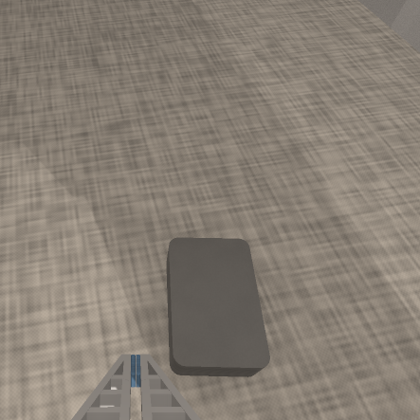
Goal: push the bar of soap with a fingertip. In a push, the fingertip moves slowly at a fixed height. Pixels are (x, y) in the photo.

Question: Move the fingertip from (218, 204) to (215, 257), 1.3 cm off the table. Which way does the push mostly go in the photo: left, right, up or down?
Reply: down

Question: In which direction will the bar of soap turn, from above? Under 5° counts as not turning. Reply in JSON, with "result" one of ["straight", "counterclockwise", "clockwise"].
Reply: {"result": "straight"}
